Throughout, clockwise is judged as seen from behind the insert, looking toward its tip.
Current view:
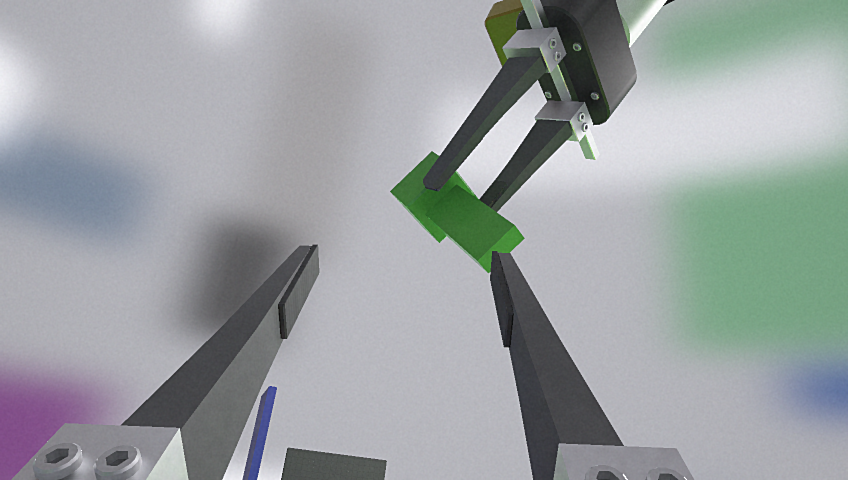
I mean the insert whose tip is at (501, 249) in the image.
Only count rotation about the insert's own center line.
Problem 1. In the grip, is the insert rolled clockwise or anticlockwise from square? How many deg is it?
clockwise, 5°
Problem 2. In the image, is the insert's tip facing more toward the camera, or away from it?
toward
